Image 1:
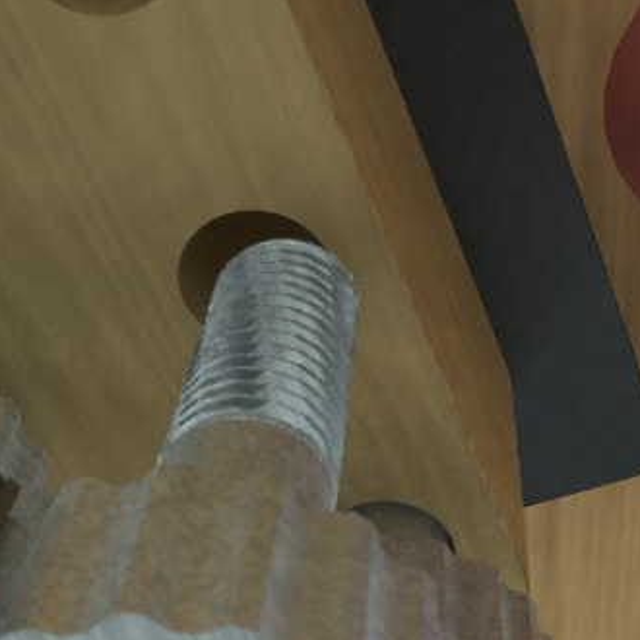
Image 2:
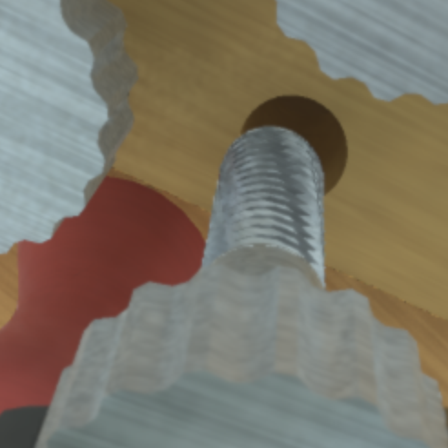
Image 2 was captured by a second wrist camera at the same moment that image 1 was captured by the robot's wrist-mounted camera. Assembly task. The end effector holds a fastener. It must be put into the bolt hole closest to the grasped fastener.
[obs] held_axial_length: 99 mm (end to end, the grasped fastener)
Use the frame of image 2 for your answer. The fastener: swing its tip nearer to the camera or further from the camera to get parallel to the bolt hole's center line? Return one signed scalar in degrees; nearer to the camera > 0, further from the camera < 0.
-1
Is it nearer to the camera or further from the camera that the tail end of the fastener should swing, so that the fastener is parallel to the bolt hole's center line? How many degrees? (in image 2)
Nearer, 1 degree
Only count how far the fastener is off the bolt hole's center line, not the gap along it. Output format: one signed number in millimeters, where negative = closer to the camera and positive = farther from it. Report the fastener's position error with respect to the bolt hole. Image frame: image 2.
4
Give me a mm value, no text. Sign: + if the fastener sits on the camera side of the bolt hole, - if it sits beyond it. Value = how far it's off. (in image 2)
-4
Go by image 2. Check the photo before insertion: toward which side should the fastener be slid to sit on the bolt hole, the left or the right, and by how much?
The right, 3 mm
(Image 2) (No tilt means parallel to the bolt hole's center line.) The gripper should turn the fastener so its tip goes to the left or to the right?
So the tip goes to the right.
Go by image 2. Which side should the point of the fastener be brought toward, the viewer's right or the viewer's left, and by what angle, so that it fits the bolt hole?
The viewer's right, 5°
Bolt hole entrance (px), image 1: (256, 279)
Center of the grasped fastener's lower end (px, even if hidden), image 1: (287, 302)
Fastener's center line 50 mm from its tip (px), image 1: (240, 512)
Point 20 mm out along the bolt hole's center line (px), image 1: (241, 359)
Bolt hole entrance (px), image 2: (292, 151)
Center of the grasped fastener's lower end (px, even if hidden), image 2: (271, 174)
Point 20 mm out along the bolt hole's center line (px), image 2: (283, 191)
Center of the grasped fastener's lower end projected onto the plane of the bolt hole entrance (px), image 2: (273, 165)
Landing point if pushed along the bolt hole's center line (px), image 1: (290, 284)
